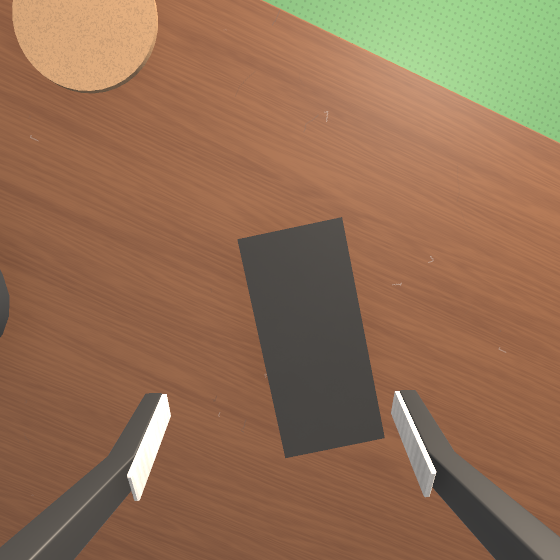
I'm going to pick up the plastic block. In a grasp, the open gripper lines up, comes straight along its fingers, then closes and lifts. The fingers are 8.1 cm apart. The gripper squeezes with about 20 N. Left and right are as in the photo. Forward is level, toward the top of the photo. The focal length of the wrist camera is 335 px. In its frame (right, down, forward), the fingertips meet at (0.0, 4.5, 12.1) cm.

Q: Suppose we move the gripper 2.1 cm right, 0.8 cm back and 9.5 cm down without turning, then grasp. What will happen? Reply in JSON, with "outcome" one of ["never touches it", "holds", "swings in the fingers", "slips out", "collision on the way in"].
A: {"outcome": "holds"}
